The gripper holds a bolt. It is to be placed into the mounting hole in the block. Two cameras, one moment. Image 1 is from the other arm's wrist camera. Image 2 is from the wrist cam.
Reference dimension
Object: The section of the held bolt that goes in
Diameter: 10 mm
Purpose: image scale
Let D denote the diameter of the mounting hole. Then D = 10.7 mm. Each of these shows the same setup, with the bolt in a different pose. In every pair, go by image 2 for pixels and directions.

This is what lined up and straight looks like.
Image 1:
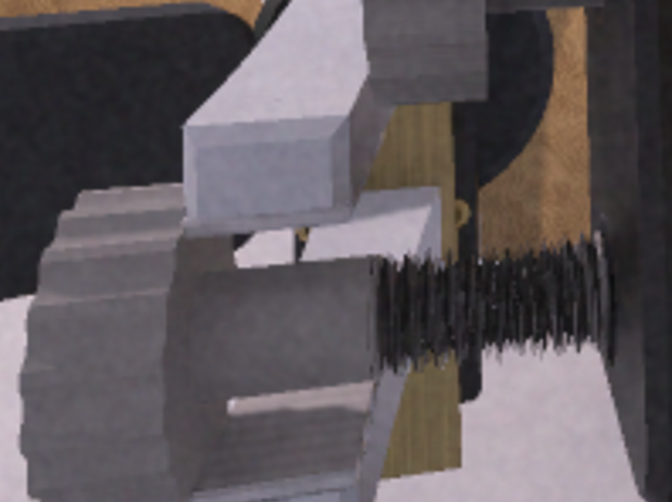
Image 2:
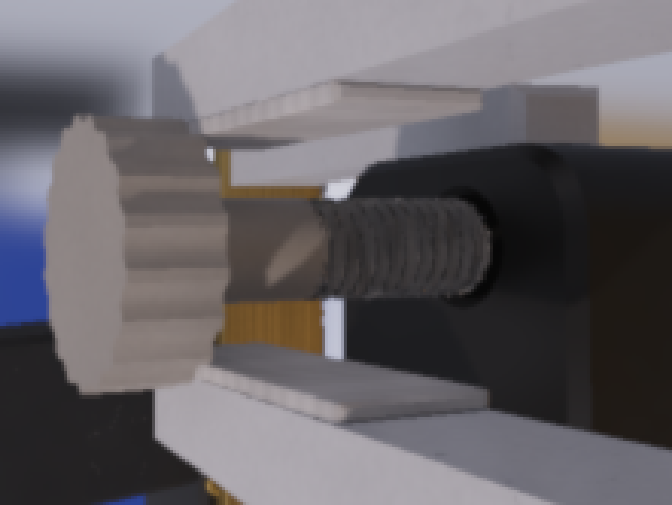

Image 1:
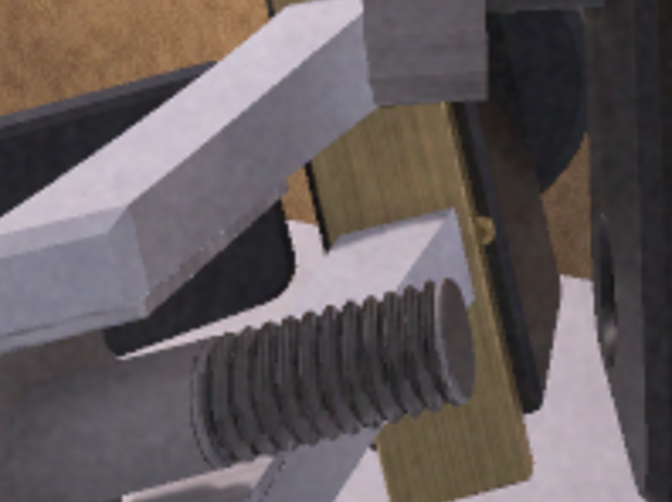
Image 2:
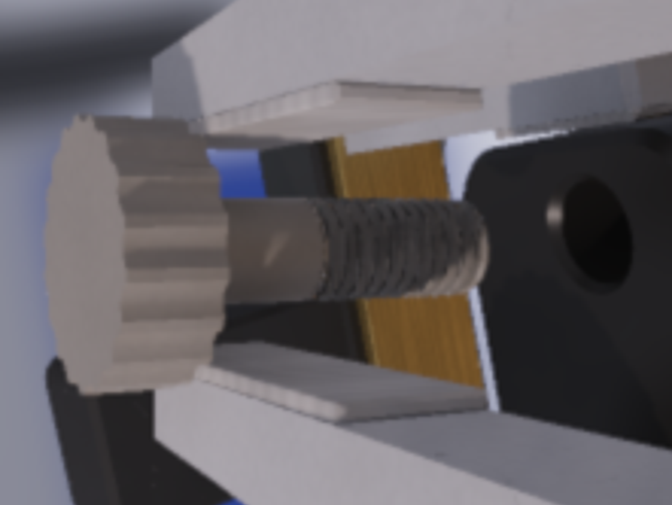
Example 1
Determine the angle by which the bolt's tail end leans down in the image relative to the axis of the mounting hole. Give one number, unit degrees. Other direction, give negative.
-10
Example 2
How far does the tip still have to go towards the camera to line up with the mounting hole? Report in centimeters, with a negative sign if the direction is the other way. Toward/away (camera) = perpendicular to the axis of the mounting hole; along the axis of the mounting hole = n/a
+0.38
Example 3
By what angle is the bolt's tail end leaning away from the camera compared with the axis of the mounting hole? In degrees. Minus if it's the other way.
-9
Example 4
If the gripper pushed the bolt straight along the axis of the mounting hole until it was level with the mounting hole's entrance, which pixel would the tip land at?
[560, 223]
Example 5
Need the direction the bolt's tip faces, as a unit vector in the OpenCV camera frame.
[0.93, 0.00, 0.38]
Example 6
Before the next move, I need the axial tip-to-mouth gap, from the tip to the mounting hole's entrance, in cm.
1.21 cm

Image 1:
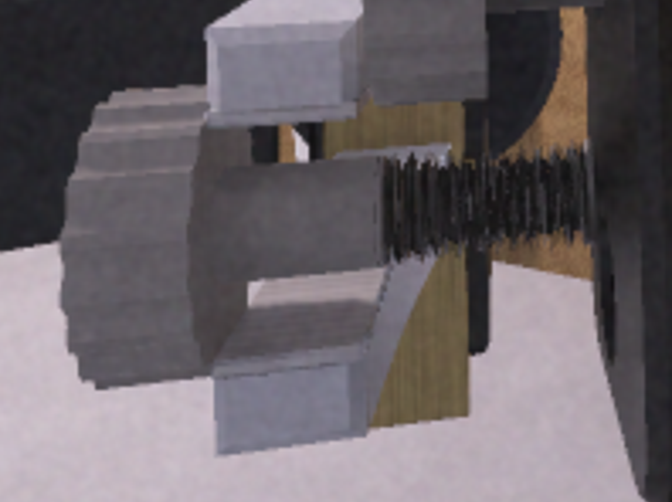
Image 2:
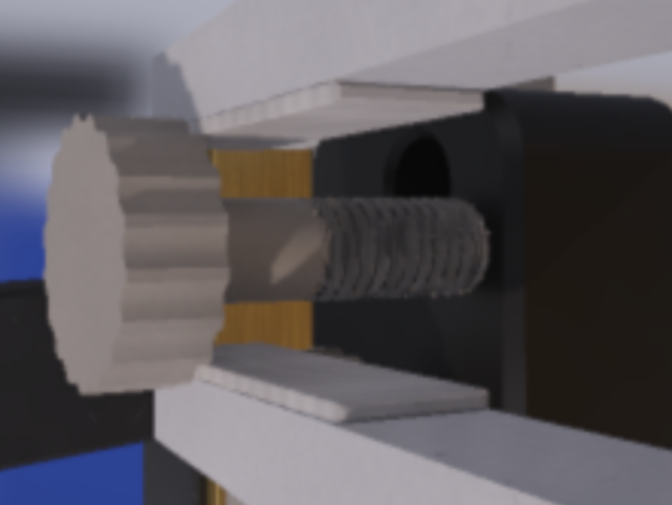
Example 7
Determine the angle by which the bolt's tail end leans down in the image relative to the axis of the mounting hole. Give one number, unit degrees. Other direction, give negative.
0
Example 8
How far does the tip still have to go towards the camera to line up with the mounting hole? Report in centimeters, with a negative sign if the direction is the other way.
-0.78
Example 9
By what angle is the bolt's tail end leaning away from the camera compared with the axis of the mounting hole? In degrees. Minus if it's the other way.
-1
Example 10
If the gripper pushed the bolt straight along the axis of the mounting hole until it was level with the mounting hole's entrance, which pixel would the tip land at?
[460, 246]
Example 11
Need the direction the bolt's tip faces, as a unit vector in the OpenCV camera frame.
[0.93, 0.00, 0.38]
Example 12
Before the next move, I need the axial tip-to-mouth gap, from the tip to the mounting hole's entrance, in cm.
0.02 cm

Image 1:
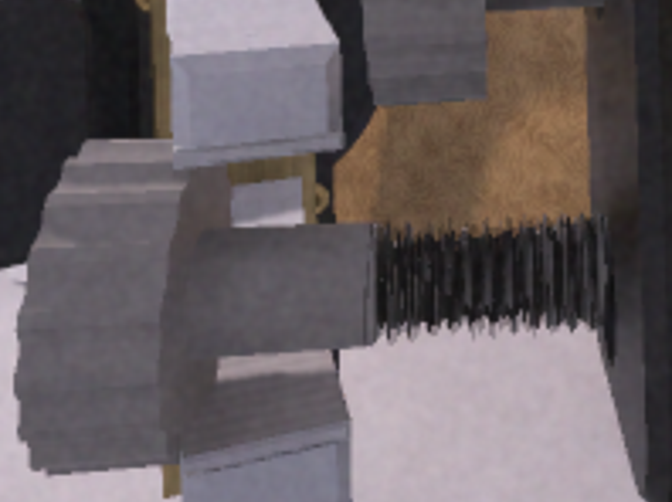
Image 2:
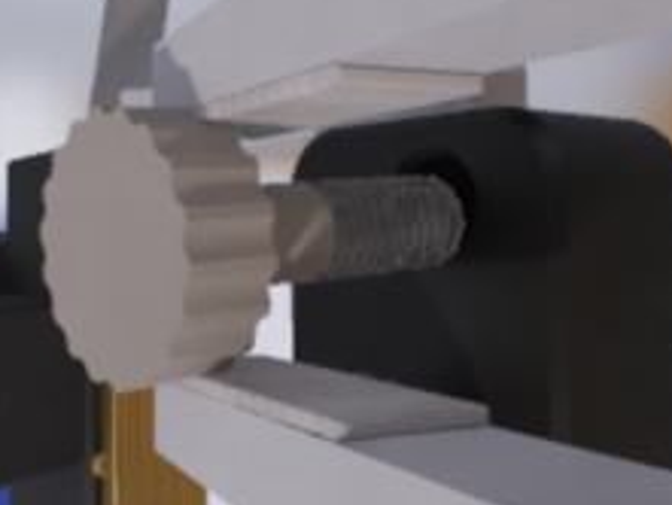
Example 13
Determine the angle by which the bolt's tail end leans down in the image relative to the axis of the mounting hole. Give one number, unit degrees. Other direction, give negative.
+3
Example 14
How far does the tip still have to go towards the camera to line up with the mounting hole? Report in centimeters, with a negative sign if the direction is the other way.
-0.01
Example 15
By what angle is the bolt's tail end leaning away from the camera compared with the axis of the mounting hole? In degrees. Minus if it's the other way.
0
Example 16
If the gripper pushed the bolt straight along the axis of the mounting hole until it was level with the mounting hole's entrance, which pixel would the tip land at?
[430, 220]
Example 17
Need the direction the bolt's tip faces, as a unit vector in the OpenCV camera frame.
[0.82, -0.06, 0.56]
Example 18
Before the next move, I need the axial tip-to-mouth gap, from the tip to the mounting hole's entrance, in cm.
0.04 cm

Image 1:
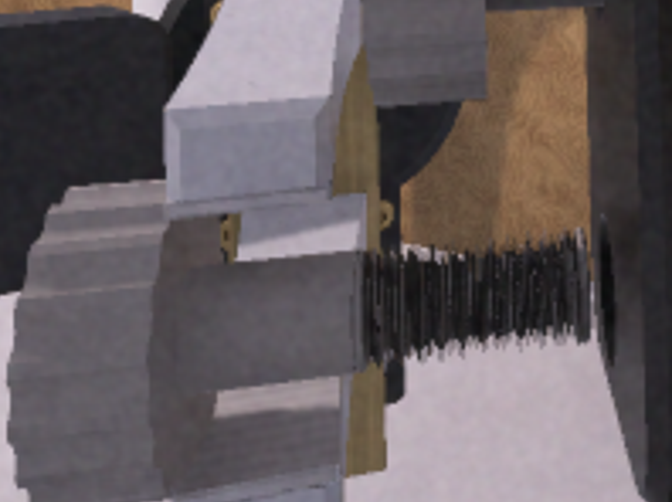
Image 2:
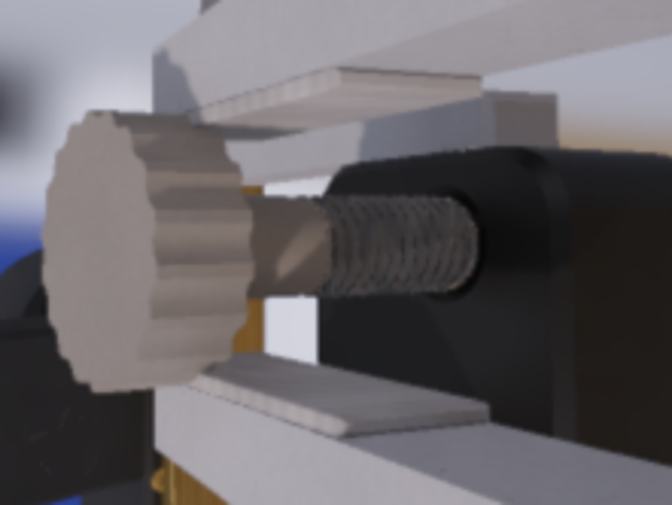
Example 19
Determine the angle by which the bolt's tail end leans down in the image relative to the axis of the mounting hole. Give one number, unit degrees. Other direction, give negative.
0
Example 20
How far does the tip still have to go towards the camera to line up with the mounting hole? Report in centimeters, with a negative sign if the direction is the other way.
-0.19
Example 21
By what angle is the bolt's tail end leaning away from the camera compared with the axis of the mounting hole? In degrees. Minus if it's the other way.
0
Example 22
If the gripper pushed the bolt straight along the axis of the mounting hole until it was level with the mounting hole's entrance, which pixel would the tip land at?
[455, 243]
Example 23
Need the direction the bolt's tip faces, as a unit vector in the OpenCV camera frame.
[0.88, 0.00, 0.47]
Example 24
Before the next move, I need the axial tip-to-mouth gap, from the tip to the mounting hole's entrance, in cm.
0.16 cm
